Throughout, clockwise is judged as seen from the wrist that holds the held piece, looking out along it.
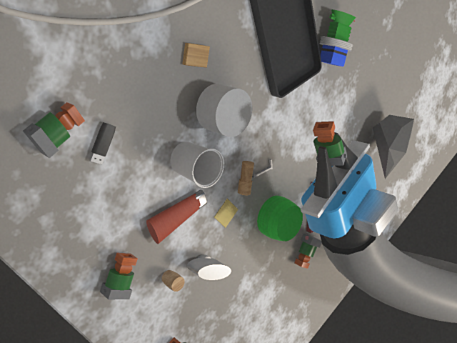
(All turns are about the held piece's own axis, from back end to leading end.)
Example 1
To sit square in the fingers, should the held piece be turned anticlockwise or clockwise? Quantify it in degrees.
18.0 degrees anticlockwise

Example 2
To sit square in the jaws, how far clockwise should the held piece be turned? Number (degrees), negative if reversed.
-18.0
